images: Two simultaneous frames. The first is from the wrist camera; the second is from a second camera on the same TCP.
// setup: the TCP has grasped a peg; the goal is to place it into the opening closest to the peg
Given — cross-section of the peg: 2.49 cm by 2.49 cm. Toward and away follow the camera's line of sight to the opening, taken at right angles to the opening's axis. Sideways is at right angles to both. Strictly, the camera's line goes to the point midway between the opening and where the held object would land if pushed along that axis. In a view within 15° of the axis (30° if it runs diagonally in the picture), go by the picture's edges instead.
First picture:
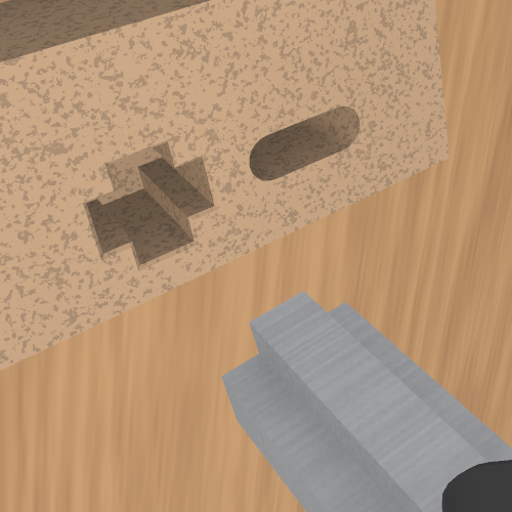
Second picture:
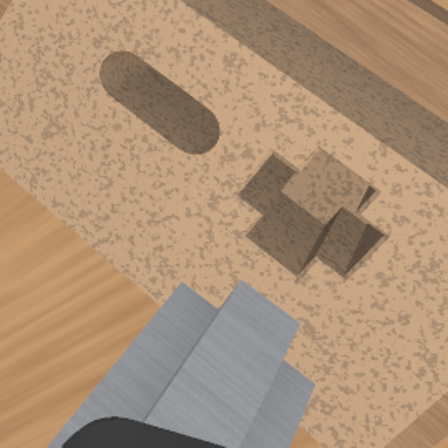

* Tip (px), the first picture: (292, 359)
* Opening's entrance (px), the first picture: (155, 205)
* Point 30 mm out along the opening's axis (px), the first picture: (207, 261)
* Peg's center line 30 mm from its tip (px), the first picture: (391, 465)
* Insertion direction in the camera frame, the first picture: [-0.60, -0.31, 0.74]
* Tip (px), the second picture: (229, 352)
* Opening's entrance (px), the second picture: (306, 215)
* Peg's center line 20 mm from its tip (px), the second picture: (191, 414)
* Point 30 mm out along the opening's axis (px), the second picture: (276, 265)
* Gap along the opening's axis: 67.7 mm
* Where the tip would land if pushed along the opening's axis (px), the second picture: (311, 216)
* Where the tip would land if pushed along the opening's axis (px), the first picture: (152, 209)
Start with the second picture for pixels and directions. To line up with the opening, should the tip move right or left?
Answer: Left
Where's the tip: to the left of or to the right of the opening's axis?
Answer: Right
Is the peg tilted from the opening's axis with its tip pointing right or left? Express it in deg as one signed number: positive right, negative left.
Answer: 0.0
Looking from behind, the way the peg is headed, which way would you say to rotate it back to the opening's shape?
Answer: Clockwise.
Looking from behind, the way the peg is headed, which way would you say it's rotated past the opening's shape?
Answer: Counterclockwise.
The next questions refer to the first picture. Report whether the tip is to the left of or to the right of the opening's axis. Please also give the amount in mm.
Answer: Left, 1.0 mm
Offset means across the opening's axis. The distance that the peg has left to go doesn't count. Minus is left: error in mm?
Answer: -1.0 mm
